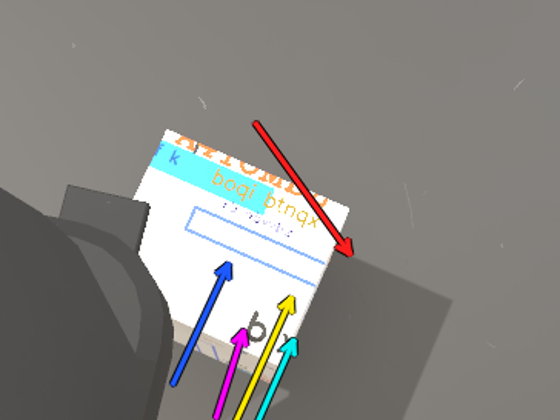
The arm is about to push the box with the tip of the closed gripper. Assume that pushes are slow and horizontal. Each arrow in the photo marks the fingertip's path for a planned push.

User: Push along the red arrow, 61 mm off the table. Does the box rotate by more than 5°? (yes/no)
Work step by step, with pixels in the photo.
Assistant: The push goes from (255, 123) to (349, 253).
In the photo, it goes mostly down.
The center of mass is at (225, 270). Projected to the push's height, it's at (223, 257).
The push's line passes right of the center of mass.
Pushing down, right of the center of mass, turns it clockwise.
Answer: yes
